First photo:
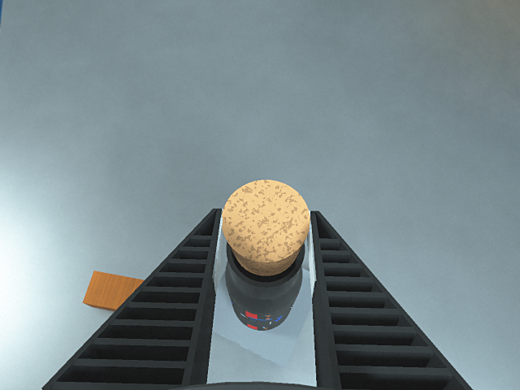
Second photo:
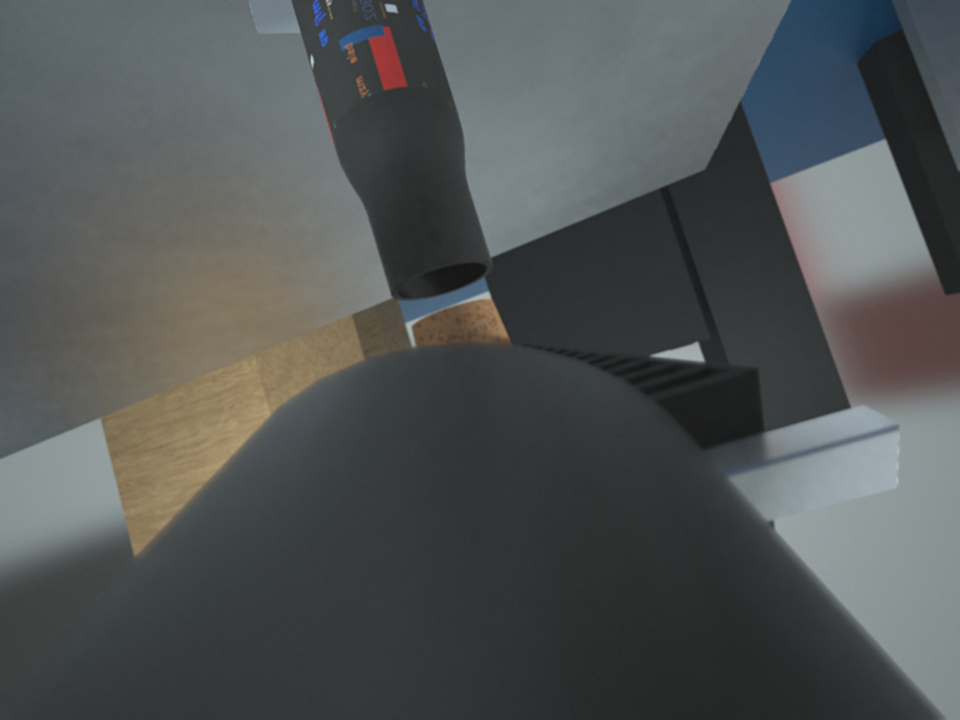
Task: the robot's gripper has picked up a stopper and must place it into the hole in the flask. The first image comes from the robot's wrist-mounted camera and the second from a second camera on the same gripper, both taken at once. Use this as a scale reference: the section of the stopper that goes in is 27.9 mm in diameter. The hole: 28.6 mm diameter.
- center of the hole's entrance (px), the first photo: (265, 247)
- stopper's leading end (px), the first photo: (266, 243)
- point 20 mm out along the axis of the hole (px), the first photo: (266, 231)
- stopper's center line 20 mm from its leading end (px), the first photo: (265, 224)
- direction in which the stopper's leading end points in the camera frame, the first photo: [0.01, 0.43, 0.90]
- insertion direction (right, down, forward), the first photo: [-0.02, 0.42, 0.91]
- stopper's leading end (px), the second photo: (452, 314)
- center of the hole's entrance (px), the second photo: (442, 281)
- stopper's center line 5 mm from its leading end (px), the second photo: (457, 330)
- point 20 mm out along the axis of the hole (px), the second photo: (461, 343)
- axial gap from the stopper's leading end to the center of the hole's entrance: 0.0109 m
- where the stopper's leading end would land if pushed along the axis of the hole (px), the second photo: (442, 280)
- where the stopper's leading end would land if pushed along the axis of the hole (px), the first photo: (265, 251)
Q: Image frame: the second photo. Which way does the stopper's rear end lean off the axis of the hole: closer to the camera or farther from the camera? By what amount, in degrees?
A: farther, 1°
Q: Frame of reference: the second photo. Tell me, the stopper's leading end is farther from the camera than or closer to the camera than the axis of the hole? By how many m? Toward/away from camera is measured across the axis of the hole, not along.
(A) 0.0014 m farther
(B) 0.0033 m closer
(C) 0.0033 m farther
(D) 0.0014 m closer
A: D
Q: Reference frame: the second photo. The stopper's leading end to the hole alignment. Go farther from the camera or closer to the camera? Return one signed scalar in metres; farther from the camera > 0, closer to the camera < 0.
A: 0.0014
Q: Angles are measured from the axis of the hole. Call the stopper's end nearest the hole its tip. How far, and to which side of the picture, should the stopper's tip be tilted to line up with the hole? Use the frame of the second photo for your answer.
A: 2° to the right
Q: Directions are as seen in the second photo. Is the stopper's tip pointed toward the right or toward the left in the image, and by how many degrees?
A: Toward the left, 2°
